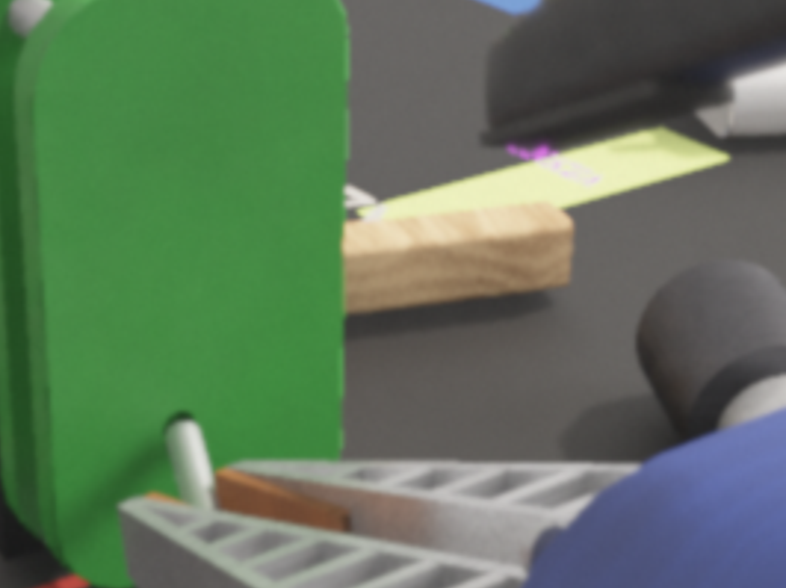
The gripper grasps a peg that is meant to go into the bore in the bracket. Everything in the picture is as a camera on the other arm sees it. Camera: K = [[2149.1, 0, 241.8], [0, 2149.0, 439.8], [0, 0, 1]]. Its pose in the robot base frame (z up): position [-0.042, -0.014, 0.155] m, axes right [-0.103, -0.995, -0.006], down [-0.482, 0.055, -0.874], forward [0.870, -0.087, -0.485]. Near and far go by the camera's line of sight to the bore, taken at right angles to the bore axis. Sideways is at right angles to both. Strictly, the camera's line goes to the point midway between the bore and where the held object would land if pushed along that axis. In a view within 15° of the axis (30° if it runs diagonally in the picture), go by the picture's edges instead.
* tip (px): x=182, y=435
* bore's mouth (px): x=178, y=427
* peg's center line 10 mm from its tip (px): x=196, y=486
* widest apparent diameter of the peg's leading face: 34 px
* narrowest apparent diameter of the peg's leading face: 25 px
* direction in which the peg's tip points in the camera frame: [-0.19, -0.64, 0.74]
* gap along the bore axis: 1.0 mm
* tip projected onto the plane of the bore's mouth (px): x=178, y=432
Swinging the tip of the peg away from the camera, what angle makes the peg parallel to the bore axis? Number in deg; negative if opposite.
-3
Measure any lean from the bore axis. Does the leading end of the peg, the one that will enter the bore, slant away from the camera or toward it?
away
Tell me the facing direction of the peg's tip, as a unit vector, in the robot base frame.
[0.98, 0.09, 0.20]
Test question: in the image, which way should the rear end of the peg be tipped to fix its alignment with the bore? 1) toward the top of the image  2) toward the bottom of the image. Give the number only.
1
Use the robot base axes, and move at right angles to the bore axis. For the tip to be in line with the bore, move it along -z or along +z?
+z
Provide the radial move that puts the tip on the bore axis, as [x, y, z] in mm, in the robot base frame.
[0.0, 0.0, 0.7]
